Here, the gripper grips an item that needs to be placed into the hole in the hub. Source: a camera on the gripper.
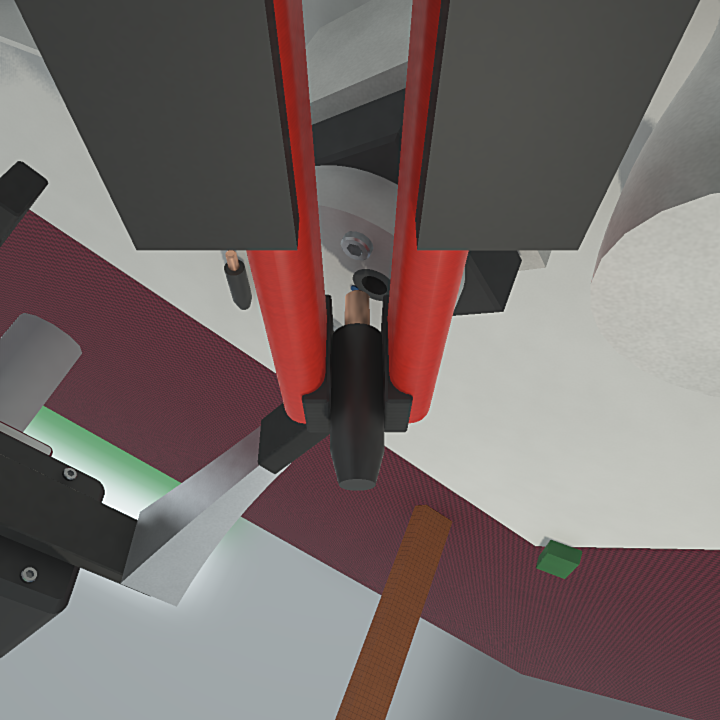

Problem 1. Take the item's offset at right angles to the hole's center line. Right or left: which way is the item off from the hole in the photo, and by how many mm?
Left, 2.5 mm
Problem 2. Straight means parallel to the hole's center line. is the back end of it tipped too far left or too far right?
right
